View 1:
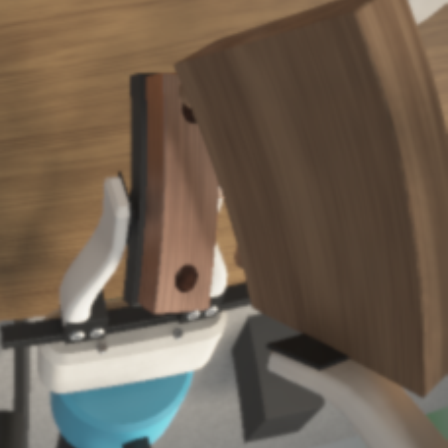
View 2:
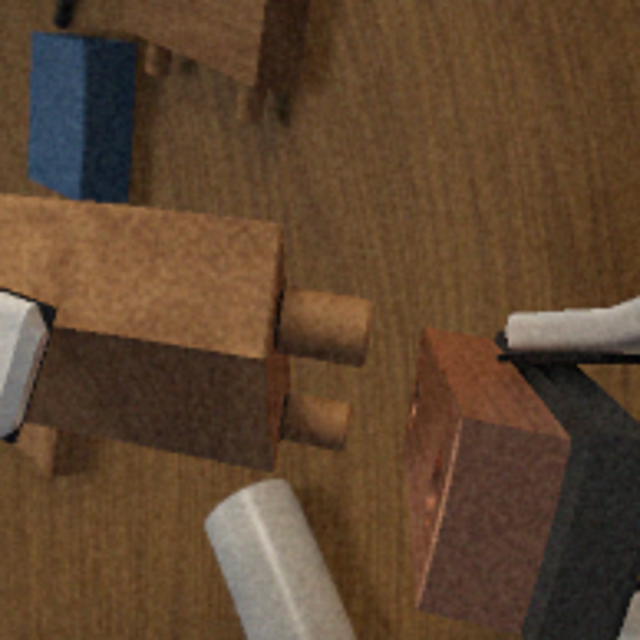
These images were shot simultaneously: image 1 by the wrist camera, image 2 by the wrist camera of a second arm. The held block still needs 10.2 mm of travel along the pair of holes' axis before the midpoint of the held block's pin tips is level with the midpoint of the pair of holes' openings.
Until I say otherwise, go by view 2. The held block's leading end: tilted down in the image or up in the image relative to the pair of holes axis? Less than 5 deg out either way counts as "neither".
neither
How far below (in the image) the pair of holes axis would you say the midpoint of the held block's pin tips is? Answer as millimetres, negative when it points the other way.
-4.4
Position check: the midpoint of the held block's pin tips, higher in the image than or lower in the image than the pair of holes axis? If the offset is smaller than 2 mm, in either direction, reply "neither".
higher
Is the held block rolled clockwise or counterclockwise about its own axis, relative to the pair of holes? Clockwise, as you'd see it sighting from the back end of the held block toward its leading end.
counterclockwise
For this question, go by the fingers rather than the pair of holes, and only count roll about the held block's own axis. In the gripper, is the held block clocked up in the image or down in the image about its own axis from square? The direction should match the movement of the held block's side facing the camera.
up
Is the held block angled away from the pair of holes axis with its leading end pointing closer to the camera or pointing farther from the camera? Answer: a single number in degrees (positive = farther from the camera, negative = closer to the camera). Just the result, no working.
0
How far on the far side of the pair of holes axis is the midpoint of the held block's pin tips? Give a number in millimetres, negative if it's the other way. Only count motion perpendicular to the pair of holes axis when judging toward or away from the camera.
5.2
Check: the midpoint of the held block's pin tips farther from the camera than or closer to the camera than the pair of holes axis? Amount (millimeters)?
5.2 mm farther
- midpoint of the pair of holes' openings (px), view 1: (192, 194)
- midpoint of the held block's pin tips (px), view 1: (220, 175)
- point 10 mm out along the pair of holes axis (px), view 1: (209, 197)
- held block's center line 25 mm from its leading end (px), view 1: (271, 180)
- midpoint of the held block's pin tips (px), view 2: (357, 389)
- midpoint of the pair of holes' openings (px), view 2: (423, 436)
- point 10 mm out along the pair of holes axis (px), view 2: (354, 423)
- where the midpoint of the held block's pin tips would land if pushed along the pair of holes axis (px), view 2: (425, 402)
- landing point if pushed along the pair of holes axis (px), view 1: (202, 173)
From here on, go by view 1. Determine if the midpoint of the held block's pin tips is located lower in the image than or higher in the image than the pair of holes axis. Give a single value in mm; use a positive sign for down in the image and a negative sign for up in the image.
-6.4
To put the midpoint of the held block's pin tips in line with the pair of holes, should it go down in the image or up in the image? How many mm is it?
6.4 mm down
